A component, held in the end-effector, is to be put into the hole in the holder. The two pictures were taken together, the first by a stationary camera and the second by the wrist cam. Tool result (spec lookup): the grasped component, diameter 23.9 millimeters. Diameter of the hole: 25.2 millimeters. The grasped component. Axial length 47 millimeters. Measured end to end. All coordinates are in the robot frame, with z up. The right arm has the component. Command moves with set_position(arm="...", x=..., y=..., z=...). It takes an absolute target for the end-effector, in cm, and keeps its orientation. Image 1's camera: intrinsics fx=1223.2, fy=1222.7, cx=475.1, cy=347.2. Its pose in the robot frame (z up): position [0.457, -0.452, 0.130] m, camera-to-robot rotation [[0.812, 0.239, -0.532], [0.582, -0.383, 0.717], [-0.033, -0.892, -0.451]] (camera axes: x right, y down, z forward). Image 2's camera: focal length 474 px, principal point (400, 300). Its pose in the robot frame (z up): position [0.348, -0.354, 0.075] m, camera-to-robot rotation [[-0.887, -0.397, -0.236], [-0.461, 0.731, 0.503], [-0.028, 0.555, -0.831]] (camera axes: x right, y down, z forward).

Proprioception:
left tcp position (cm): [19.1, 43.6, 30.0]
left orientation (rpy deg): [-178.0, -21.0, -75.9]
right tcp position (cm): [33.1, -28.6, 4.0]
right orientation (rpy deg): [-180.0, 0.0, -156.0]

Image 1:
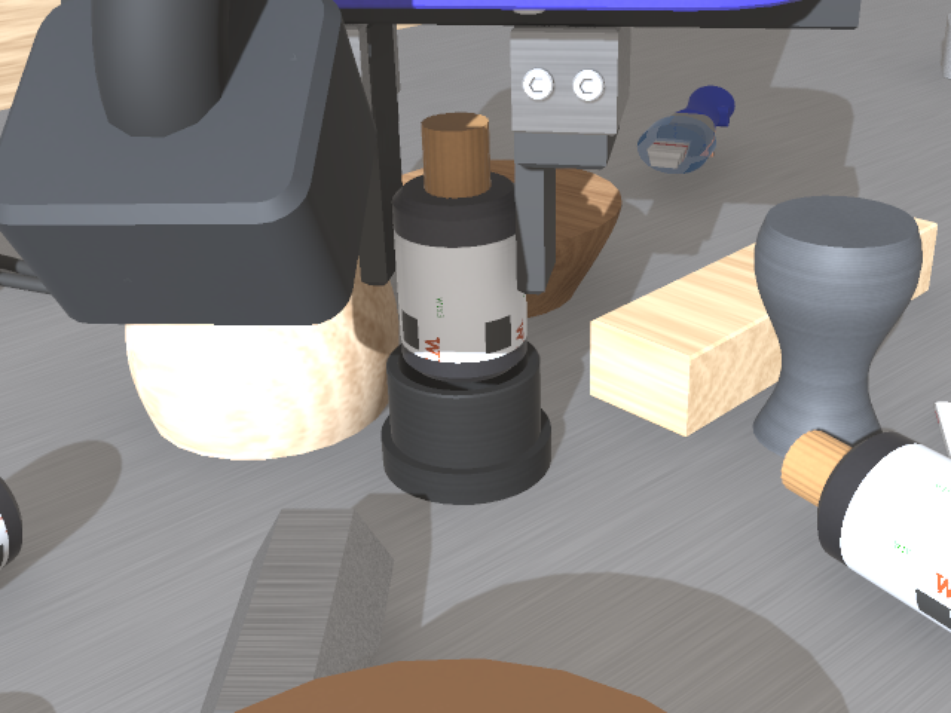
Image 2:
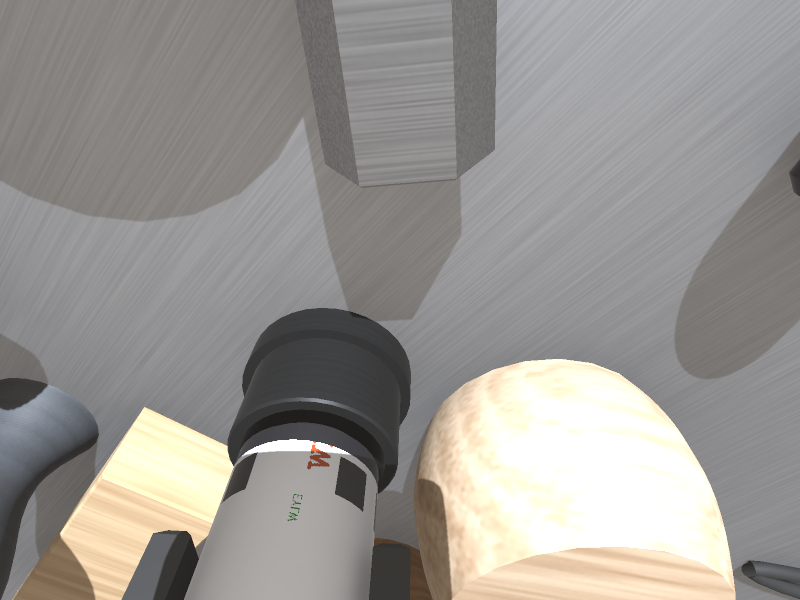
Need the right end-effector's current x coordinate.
33.1
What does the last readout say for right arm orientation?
[-180.0, 0.0, -156.0]
